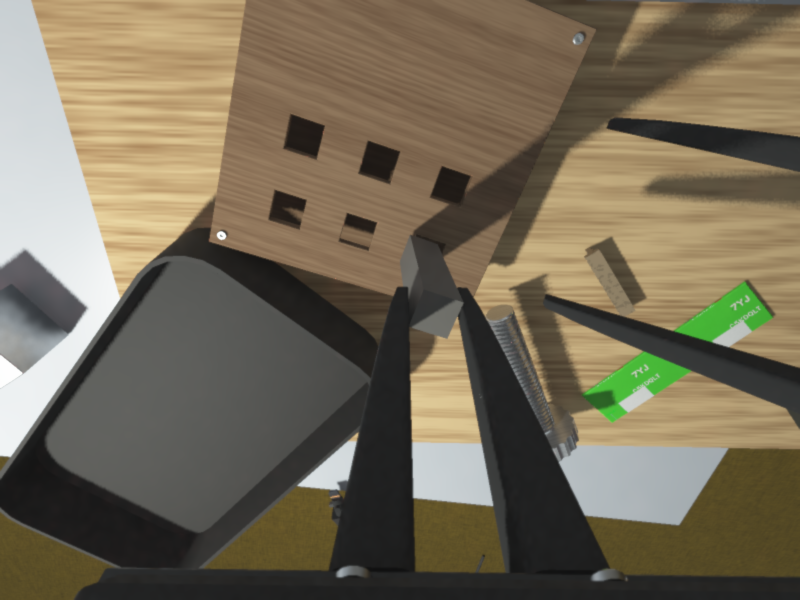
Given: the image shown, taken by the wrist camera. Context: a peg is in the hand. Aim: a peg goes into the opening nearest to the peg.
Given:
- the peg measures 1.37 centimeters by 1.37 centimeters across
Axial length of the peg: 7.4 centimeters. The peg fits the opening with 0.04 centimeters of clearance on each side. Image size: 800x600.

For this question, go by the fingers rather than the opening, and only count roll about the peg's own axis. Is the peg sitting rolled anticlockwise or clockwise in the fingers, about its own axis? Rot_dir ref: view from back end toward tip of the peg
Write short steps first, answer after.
Across its tip, its midline runs from (404,248) to (432,257)
Square in the fingers, that would run from (403,252) to (433,252)
So it's rolled about 19° clockwise
So: clockwise
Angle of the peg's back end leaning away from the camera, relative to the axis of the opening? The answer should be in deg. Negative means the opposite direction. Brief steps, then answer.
If it were straight, the peg would be seen about 23° from end-on
It's seen about 16° from end-on
Its back end leans 23 - 16 = 7° nearer to the camera, so its tip points further from the camera
So: -7
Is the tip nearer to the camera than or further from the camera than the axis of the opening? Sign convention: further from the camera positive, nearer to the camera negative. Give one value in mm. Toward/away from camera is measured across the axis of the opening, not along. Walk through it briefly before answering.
Tip at (418,252), opening at (425,253)
Gap along the axis ≈ 3.0 mm
Pushed straight in, it lands at (418,250)
Its miss has a component of 3.6 px nearer to the camera
Scale that way ≈ 1.95 px/mm
Offset = 3.6 / 1.95 = 1.8 mm
So: -1.8
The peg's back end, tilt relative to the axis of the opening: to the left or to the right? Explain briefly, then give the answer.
Tip at (418,252)
50 mm back along its center line: (428,289)
If it were straight, that would be at (422,303)
The difference has a component of 7.7 px to the right
At about 2.69 px/mm, that's 7.7 / 2.69 = 2.9 mm
Its back end leans asin(2.9 / 50) = 3° that way, so its tip points to the left
So: right
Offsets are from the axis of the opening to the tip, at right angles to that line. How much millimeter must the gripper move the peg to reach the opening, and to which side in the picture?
3.4 mm to the right
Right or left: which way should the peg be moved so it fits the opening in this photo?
right
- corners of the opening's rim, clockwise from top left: (416,235), (445,244), (434,271), (406,262)
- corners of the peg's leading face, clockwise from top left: (410,234), (437,244), (426,270), (399,261)
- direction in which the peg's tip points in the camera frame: [-0.04, -0.36, 0.93]
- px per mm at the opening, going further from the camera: 1.9
